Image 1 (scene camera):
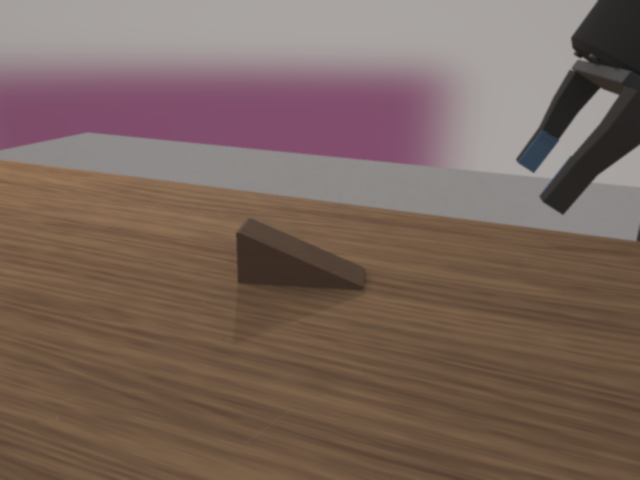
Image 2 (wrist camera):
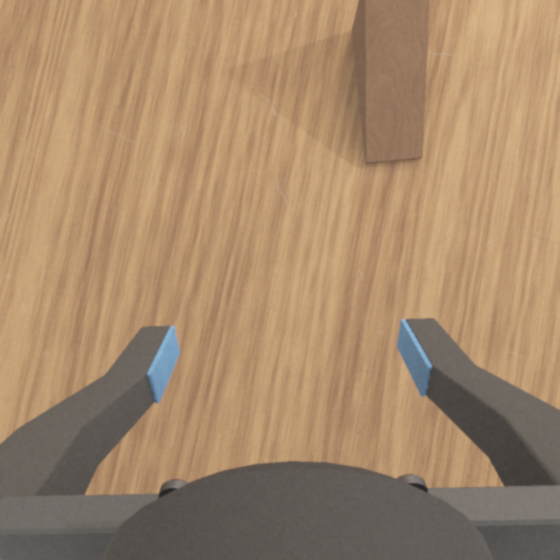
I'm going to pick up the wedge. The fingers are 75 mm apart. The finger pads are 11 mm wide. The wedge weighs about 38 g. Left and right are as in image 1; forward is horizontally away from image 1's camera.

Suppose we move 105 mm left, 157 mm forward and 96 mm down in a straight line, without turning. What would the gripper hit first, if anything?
The wedge
